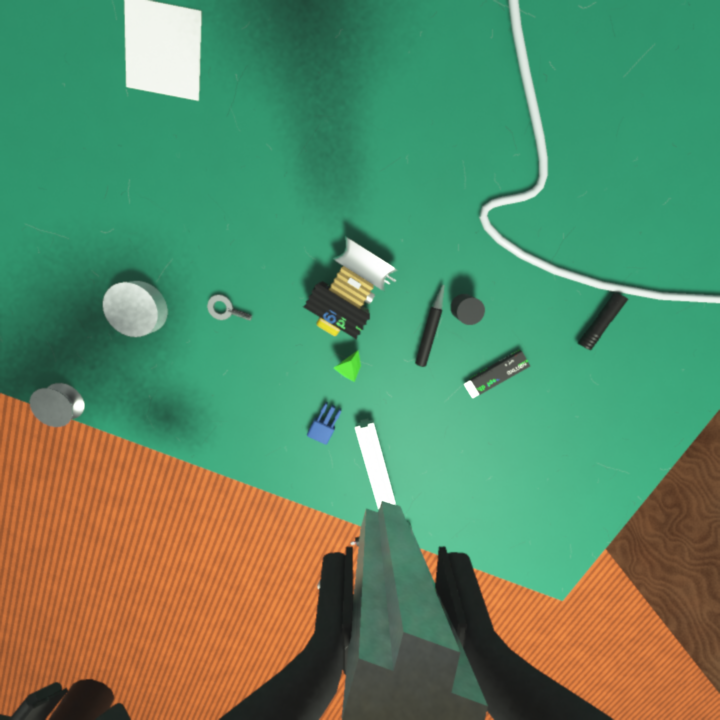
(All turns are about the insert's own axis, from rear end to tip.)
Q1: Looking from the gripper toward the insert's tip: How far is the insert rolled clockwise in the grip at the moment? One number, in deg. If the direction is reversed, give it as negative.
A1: 17.2
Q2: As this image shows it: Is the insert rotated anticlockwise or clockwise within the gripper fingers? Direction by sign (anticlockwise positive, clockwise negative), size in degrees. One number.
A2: -17.2
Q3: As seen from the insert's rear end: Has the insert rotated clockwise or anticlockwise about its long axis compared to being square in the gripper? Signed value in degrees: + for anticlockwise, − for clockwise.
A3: -17.2
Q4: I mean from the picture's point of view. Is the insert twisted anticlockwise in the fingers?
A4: no
